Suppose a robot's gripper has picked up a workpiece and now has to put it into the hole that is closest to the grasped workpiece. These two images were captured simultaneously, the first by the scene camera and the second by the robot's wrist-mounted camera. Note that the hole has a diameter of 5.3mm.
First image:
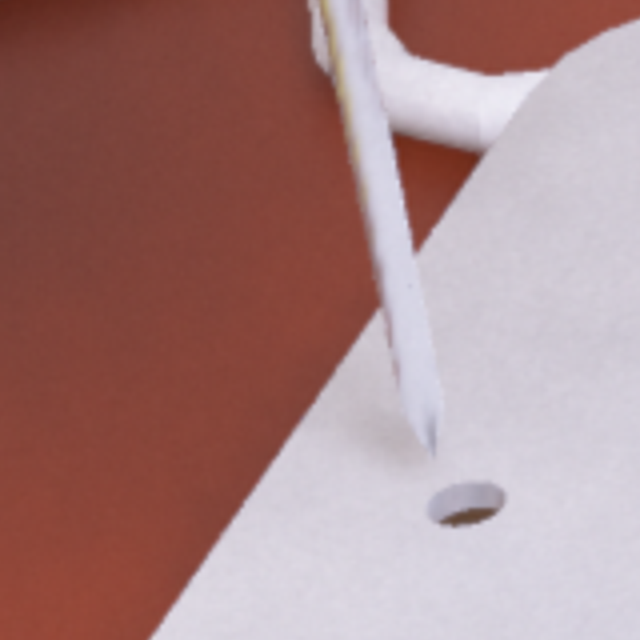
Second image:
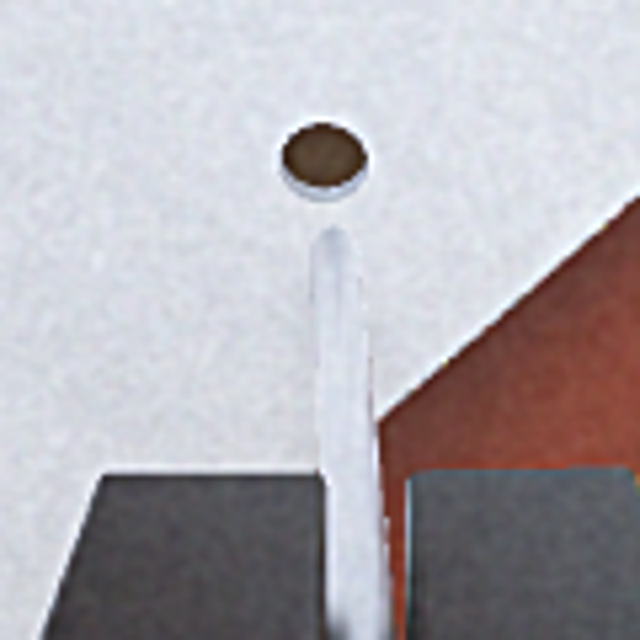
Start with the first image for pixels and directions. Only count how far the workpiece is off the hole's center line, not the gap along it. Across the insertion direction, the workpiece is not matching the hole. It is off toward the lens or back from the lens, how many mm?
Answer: Back from the lens, 2.6 mm.
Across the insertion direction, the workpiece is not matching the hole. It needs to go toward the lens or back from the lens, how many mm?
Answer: Toward the lens, 2.6 mm.
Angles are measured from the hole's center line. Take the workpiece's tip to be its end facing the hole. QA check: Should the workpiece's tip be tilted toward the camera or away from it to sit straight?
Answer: The tip should be tilted 7° toward the camera.
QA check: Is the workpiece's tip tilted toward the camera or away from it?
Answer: The tip is tilted 7° away from the camera.
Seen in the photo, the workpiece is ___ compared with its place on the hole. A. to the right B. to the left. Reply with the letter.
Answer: B
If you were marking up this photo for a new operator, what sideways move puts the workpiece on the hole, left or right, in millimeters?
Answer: Right, 1.4 mm
